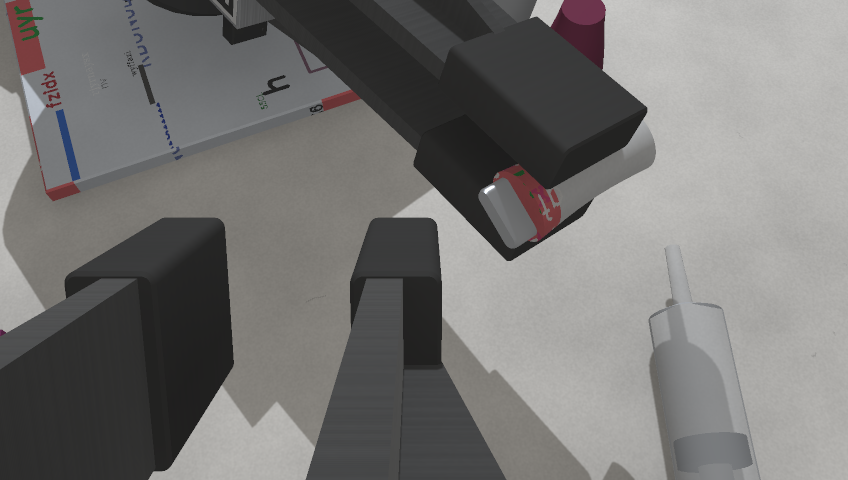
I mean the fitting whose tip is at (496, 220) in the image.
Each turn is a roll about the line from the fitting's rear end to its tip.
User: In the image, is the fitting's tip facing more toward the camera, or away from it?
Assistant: toward
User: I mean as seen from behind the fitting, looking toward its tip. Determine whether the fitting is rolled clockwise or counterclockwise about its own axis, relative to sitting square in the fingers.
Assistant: counterclockwise
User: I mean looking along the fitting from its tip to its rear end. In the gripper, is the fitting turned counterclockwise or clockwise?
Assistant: clockwise
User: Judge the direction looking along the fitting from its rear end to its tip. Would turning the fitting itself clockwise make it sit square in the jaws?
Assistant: yes
